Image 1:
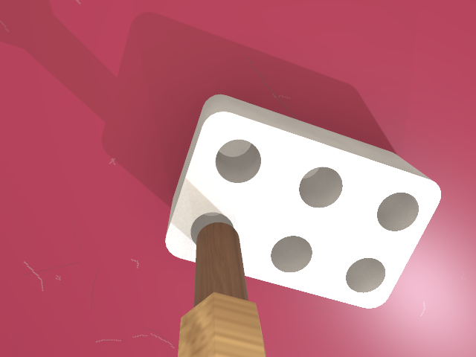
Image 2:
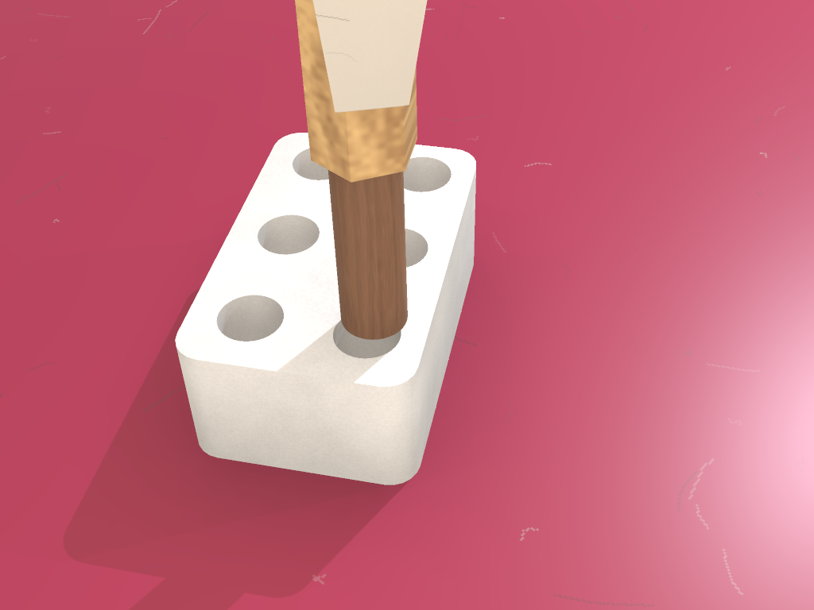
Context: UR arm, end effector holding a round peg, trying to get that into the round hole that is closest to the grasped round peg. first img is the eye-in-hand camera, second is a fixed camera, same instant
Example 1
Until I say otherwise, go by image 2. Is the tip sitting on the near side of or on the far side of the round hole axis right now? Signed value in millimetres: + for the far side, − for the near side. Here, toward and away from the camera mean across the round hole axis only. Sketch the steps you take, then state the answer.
Image 2: tip at [374, 321], round hole at [367, 333]
Image 1: tip at [217, 239], round hole at [212, 232]
Let g be the gap along the axis, d the offset away from image 2's camera, and s the offset to the right in image 2
s ≈ 2.3 mm
In image 2 it looks 3.3 mm out along the axis: 0.71 g + 0.7 d = 3.3
In image 1 it looks 2.2 mm across the axis (right is positive): 1.0 d - 0.07 s = 2.2
Solving: g = 2.3 mm, d = 2.4 mm
Answer: 2.4

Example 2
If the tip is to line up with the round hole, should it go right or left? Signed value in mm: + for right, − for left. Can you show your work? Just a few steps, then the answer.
Tip at [374, 321], round hole at [367, 333]
Gap along the axis ≈ 2.3 mm
Pushed straight in, it lands at [374, 327]
Its miss has a component of 8.4 px right
Scale that way ≈ 3.65 px/mm
Offset = 8.4 / 3.65 = 2.3 mm
Answer: -2.3

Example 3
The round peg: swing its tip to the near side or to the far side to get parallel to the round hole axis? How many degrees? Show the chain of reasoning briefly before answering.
Tip at [374, 321]
50 mm back along its center line: [366, 173]
If it were straight, that would be at [366, 173]
The difference has a component of 0.0 px to the far side
At about 2.47 px/mm, that's 0.0 / 2.47 = 0.0 mm
Its tail end leans asin(0.0 / 50) = 0° that way
Answer: 0°

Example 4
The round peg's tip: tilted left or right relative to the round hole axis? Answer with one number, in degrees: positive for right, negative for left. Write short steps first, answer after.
Tip at [374, 321]
50 mm back along its center line: [366, 173]
If it were straight, that would be at [366, 173]
The difference has a component of 0.0 px left
At about 4.12 px/mm, that's 0.0 / 4.12 = 0.0 mm
Its tail end leans asin(0.0 / 50) = 0° that way
Answer: 0
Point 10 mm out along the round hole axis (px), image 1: [212, 243]
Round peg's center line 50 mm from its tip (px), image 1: [221, 313]
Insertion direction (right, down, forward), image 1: [-0.07, -0.34, 0.94]
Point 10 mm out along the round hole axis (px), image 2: [365, 307]
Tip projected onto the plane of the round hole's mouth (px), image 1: [217, 237]

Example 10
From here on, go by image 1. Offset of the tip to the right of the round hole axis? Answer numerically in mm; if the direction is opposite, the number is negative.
2.2
